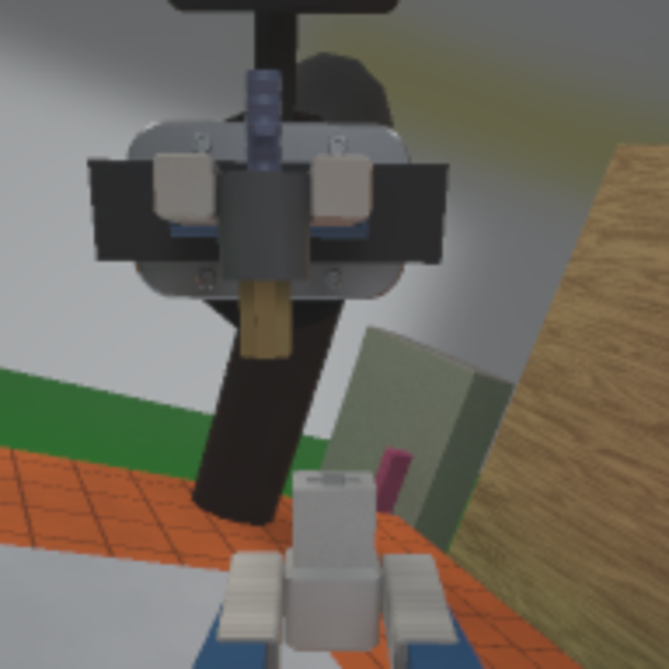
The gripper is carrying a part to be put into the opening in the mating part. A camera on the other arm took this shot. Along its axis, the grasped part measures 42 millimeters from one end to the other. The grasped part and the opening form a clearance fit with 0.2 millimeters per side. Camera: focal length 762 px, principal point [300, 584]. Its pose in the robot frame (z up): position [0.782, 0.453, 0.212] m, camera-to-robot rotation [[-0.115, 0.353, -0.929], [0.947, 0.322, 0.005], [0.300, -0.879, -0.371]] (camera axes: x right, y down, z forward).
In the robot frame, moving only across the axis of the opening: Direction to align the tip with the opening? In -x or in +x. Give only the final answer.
+x
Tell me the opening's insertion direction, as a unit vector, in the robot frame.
[0.00, 0.30, -0.95]
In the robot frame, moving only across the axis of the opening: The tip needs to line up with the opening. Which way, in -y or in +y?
+y
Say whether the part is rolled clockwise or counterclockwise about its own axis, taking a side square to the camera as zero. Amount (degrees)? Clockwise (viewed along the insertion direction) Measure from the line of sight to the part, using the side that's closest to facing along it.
Unclear from this view: somewhere between 27° clockwise and 7° counterclockwise. A closer look or another angle would help.
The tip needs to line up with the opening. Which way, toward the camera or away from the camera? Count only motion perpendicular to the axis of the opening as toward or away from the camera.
Toward
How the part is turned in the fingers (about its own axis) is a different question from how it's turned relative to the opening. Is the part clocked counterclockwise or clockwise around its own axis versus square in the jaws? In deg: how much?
Hard to tell from this view: probably between 2° clockwise and 31° counterclockwise. A closer look or another angle would help.
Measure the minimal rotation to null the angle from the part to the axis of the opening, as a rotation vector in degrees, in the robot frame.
[1, -2, -1]
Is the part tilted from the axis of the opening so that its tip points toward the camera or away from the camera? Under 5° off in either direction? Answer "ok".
ok
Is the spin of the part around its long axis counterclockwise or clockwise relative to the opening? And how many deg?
Unclear from this view: probably between 13° clockwise and 21° counterclockwise. A closer look or another angle would help.
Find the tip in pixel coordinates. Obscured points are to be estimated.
[265, 355]
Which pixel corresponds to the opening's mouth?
[333, 480]
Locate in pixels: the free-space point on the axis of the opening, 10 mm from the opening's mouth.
[334, 422]
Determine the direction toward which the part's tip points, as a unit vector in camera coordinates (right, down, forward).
[-0.01, 0.92, 0.40]
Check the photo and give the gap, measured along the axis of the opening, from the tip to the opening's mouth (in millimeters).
20 mm
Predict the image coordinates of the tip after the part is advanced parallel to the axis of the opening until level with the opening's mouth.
[266, 465]
